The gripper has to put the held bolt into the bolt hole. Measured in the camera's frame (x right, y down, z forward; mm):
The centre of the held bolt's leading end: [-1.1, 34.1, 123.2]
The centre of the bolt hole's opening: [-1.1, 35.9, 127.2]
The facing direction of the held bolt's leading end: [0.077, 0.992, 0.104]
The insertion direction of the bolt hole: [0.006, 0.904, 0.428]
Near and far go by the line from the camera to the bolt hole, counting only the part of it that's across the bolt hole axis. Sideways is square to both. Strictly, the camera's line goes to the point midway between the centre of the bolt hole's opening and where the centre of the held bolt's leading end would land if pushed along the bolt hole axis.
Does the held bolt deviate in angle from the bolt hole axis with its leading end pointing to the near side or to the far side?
near side
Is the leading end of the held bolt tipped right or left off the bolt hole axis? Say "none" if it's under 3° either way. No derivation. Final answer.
right
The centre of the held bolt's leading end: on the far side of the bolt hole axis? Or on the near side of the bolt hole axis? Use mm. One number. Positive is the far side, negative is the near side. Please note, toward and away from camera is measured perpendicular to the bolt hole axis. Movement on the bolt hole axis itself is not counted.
-3
